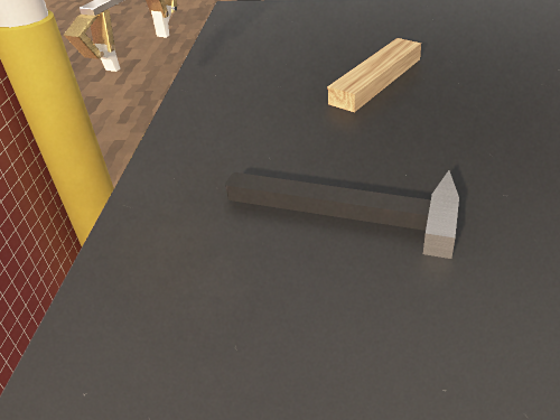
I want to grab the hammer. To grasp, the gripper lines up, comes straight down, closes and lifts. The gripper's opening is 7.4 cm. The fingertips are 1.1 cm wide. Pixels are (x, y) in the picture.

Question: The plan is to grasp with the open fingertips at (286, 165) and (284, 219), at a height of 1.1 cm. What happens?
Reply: It swings in the fingers, since they grip too far from its center of mass.
